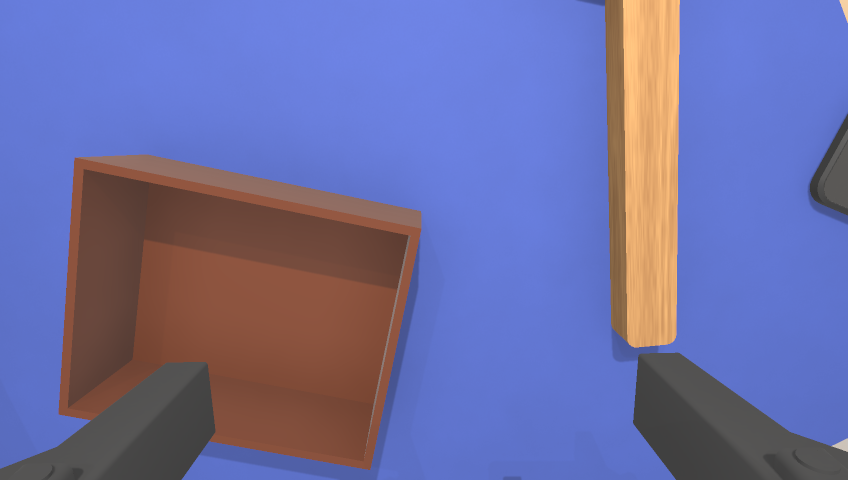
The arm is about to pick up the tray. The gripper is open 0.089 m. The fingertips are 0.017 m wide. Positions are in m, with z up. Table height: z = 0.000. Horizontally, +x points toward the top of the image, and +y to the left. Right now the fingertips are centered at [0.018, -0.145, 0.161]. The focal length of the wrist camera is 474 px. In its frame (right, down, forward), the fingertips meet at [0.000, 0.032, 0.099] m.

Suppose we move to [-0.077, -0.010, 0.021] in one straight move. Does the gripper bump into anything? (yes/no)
yes
